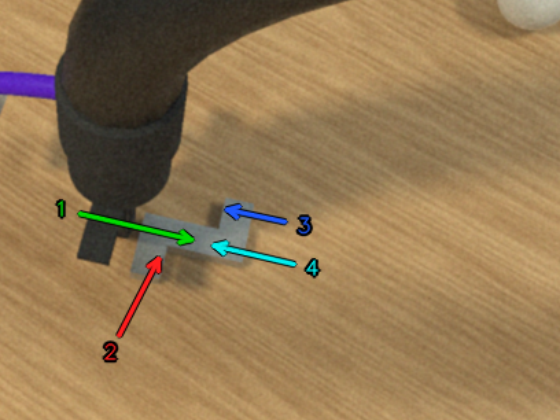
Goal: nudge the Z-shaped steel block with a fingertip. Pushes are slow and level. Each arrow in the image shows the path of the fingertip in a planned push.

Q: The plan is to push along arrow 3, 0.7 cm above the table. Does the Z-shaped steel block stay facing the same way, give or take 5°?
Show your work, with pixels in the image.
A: The push goes from (284, 221) to (227, 209).
In the image, it goes mostly left.
The center of mass is at (192, 240).
The push's line passes above the center of mass.
Pushing left, above the center of mass, turns it counterclockwise.
Answer: No
